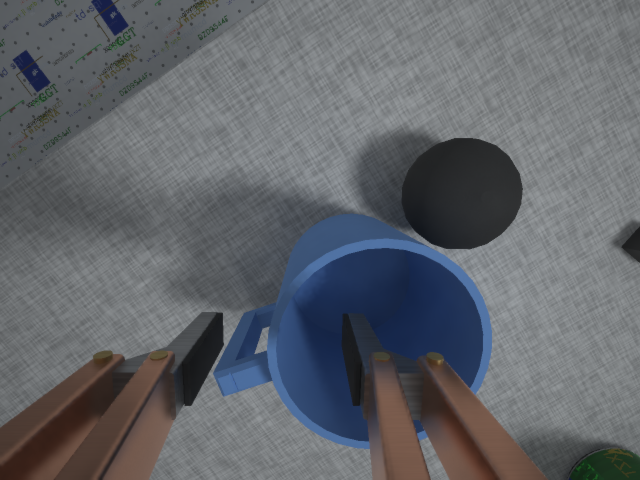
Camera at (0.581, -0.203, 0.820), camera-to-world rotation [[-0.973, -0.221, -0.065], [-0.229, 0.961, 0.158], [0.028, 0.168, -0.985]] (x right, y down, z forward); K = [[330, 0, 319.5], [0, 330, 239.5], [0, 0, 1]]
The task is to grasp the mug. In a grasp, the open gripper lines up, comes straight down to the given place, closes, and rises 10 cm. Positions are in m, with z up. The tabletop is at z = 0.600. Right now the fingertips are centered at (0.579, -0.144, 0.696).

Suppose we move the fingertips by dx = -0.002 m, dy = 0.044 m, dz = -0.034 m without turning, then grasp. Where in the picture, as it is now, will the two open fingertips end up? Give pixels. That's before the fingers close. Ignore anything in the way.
(228, 378) and (319, 379)

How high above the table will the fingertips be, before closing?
0.062 m

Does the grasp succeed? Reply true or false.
false

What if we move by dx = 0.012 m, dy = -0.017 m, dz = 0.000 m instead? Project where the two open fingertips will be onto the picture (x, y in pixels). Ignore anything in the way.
(200, 282) and (322, 283)

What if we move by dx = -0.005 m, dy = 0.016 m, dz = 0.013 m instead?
(220, 387) and (348, 387)

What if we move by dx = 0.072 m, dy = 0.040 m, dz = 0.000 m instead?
(26, 383) and (145, 383)

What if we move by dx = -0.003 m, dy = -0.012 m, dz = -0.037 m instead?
(253, 275) and (346, 276)
